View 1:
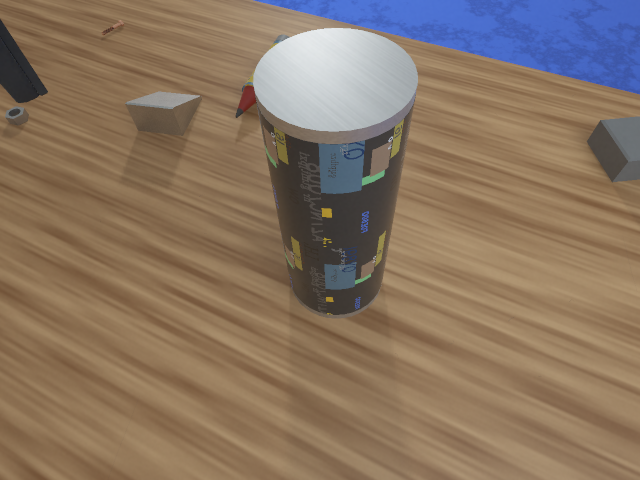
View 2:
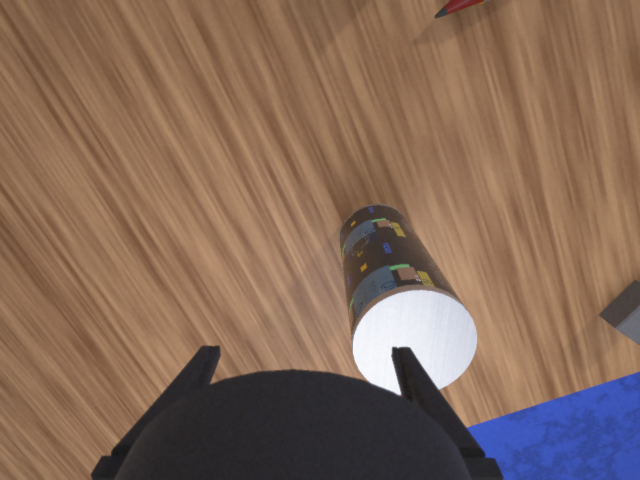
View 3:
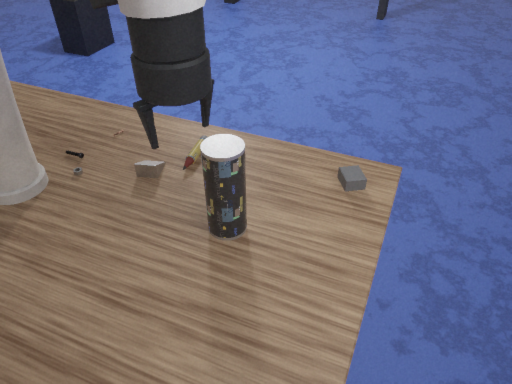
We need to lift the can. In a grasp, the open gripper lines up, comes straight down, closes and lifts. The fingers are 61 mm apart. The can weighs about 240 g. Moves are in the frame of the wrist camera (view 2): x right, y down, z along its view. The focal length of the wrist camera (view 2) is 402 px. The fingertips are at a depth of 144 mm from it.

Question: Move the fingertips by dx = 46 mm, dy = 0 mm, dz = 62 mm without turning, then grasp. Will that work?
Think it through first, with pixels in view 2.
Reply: Open fingertips: (339, 316) and (458, 316)
Their height above the table: 100 mm
Way in: clear.
The fingers overlap it by 34 mm from their tips.
Width at the pads: 51 mm
Once gripped, the pads press on it about 10° from head-on.
Weight: about 240 g
Center of mass: (389, 277), 6 mm horizontally from the middle of where it's gripped
The pads can hold that.
Answer: Yes

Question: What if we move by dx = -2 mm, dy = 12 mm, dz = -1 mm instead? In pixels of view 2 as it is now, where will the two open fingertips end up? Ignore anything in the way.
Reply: (214, 384) and (386, 385)

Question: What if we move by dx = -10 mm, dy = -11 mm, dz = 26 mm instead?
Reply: (212, 306) and (357, 307)

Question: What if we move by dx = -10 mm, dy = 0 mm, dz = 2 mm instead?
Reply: (194, 348) and (362, 349)
